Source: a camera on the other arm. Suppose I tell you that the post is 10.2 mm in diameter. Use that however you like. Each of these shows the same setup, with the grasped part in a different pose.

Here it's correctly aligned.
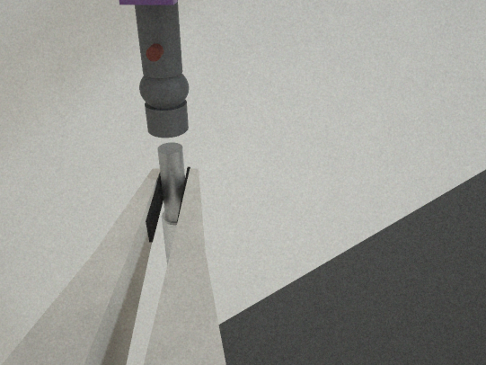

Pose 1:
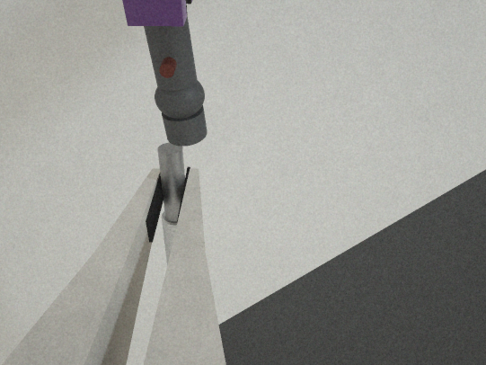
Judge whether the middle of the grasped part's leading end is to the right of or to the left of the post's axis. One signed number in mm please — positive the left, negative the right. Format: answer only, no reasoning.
-7.2

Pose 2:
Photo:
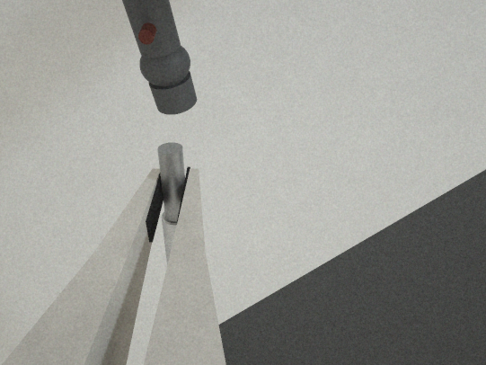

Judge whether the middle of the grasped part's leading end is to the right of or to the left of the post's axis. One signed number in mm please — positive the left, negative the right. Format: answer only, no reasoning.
-4.4

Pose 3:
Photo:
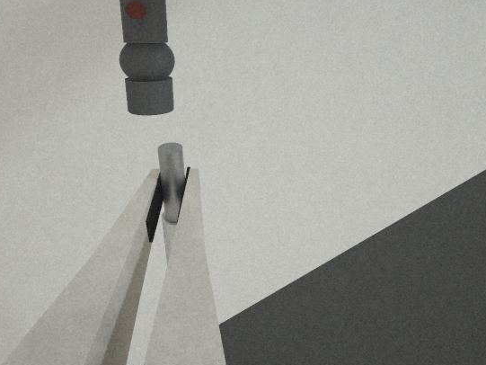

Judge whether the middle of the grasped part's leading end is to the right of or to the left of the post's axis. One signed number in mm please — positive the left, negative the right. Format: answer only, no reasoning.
5.5

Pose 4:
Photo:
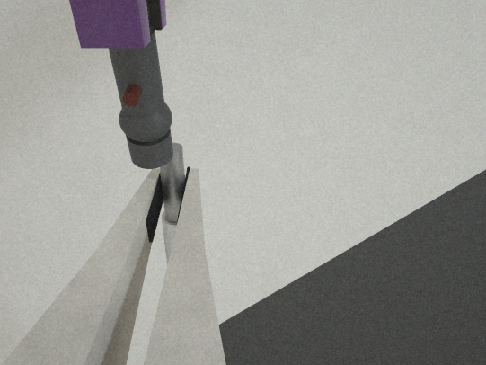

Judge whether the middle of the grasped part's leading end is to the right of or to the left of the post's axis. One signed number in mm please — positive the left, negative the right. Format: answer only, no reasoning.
7.1

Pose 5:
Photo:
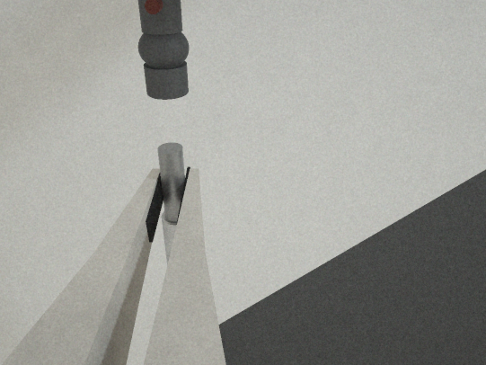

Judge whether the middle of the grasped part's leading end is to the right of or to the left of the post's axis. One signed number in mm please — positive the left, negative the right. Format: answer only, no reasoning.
-1.2

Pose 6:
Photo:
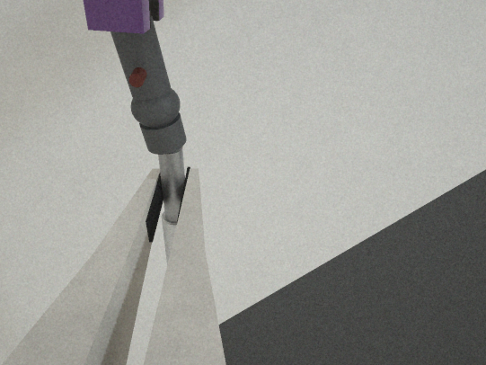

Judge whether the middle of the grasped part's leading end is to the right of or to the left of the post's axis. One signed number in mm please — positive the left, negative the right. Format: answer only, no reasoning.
1.0

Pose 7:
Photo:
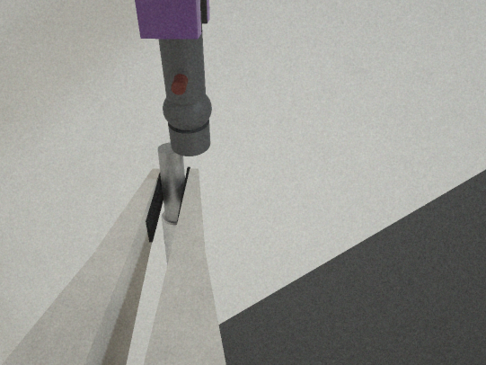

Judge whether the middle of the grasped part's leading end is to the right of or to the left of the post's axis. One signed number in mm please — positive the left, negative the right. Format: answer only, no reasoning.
-8.4
